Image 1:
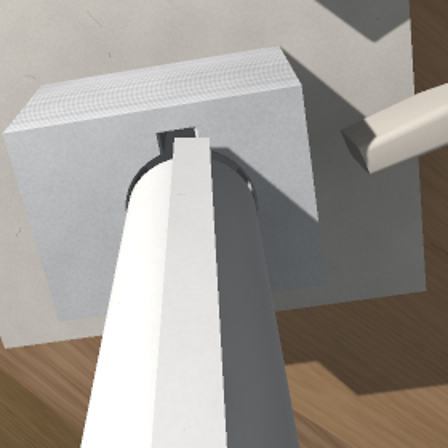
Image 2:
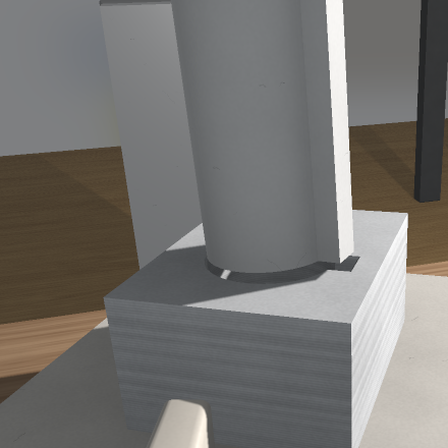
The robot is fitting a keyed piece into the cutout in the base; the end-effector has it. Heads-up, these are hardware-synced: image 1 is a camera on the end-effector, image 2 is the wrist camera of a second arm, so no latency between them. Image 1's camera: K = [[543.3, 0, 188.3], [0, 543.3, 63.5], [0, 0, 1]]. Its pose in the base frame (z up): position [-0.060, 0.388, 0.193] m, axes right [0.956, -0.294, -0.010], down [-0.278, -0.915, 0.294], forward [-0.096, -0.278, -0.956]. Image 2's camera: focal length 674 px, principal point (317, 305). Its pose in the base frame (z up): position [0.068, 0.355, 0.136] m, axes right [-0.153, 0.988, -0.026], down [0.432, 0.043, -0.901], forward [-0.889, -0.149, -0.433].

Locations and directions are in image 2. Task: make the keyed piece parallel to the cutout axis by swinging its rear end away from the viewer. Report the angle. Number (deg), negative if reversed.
-1

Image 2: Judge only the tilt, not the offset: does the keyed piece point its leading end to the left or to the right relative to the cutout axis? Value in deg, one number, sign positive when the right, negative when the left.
2

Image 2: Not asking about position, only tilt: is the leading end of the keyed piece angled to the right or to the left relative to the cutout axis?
Right

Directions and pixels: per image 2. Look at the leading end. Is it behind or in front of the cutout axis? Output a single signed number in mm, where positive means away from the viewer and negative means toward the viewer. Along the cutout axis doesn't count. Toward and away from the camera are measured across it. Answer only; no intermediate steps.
0.0

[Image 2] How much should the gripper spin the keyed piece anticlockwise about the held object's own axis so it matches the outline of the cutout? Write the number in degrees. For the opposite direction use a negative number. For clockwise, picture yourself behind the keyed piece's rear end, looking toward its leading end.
10
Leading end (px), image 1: (191, 212)
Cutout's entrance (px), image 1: (191, 208)
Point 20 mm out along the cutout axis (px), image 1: (191, 259)
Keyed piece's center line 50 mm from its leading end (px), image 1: (190, 402)
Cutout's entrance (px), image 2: (271, 256)
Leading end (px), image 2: (270, 249)
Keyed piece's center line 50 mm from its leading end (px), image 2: (248, 28)
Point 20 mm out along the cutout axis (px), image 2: (266, 176)
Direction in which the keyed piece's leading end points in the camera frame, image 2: [0.06, 0.91, 0.42]
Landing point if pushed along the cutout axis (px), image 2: (271, 256)
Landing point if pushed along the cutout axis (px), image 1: (191, 208)
